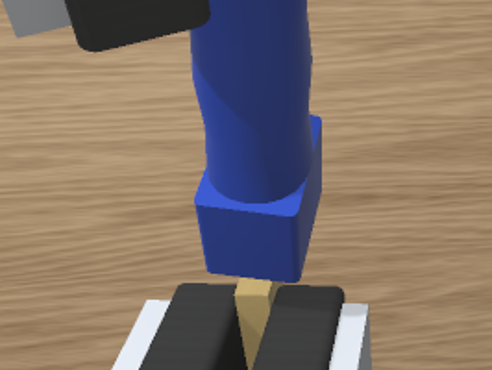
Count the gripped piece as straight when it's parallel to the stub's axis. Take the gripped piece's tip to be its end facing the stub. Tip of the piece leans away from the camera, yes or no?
Yes
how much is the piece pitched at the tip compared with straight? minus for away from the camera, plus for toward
-14°
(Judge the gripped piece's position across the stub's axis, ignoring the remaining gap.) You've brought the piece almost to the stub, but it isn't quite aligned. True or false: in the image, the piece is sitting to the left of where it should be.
False
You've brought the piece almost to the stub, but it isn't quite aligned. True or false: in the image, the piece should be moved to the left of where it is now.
True
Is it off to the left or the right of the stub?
right
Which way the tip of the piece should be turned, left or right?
It should be turned to the right.
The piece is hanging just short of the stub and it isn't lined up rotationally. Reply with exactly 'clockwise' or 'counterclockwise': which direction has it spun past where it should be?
clockwise
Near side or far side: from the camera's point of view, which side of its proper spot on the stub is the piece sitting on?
Near side
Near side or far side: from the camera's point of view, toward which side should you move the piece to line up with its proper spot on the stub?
Far side
